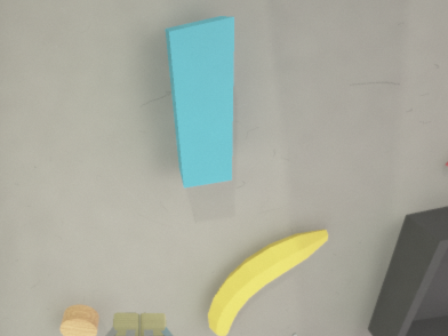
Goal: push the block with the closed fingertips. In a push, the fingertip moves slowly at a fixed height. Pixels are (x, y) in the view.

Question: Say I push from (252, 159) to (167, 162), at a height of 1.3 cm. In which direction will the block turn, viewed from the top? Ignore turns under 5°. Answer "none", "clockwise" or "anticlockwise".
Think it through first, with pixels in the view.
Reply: In the view, it goes mostly left.
The center of mass is at (200, 109).
The push's line passes below the center of mass.
Pushing left, below the center of mass, turns it clockwise.
Answer: clockwise
